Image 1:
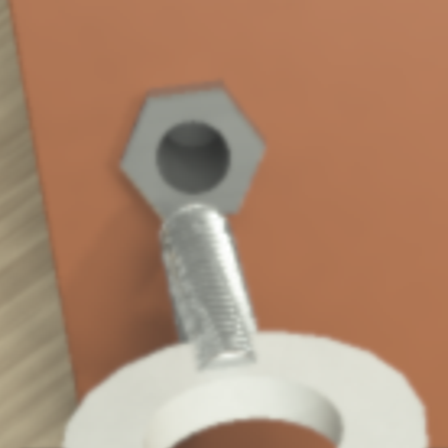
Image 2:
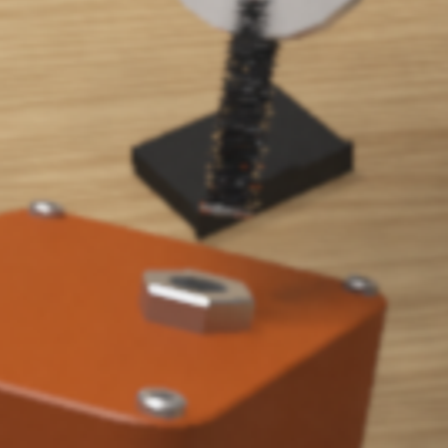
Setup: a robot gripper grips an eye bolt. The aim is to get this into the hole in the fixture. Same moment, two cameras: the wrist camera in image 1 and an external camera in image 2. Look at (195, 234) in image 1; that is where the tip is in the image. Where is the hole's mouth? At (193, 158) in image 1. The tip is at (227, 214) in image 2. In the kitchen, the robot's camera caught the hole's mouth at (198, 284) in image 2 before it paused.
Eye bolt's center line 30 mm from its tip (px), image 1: (230, 389)
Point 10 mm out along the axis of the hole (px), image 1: (193, 182)
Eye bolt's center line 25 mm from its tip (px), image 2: (255, 33)
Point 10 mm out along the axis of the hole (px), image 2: (209, 213)
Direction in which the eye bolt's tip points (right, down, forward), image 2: [-0.15, 0.99, 0.03]
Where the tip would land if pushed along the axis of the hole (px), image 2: (218, 278)
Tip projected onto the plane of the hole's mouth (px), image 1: (195, 210)
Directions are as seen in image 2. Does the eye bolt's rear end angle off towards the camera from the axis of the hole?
No
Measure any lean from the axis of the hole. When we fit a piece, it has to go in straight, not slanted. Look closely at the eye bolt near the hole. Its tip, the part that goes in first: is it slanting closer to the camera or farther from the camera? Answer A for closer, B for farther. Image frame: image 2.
A
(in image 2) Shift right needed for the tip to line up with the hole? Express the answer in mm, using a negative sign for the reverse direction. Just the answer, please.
-2.5
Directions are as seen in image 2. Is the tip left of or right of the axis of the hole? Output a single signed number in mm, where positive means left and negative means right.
-2.5
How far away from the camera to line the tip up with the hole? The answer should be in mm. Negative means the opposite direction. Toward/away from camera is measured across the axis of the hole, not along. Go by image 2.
-5.5
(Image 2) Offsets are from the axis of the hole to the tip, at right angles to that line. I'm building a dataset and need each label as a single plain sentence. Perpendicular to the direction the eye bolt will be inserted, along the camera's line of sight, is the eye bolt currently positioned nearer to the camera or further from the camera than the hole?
It is positioned further from the camera.
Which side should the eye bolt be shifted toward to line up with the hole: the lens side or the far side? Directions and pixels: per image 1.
the lens side
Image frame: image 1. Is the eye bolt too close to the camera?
No.
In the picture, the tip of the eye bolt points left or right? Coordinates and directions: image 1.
left
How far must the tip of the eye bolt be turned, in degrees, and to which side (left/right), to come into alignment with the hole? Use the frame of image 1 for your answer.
6 degrees, right
